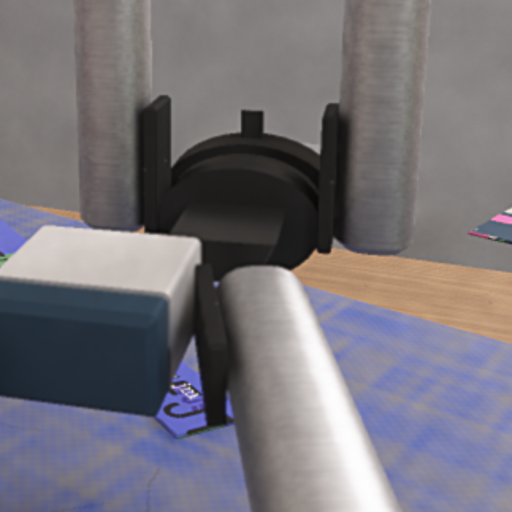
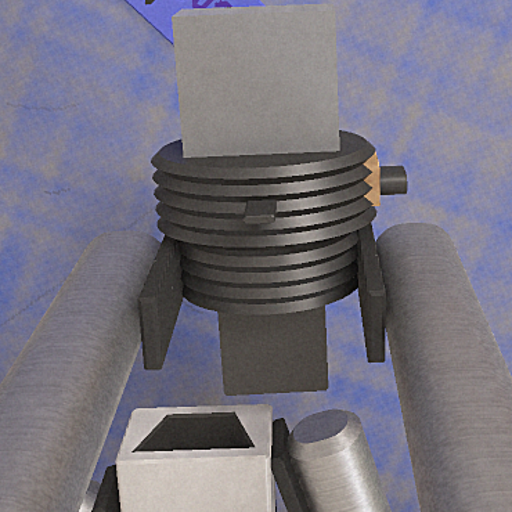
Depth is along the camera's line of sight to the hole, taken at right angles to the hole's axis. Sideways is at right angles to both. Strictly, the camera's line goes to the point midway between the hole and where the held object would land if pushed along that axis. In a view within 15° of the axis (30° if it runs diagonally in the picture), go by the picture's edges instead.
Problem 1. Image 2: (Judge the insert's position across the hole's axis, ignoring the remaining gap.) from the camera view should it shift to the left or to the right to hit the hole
to the left
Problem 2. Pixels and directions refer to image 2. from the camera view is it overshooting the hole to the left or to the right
to the right
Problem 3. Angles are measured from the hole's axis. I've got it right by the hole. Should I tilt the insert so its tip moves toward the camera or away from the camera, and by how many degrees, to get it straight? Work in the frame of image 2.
Tip away from the camera, 1.9°
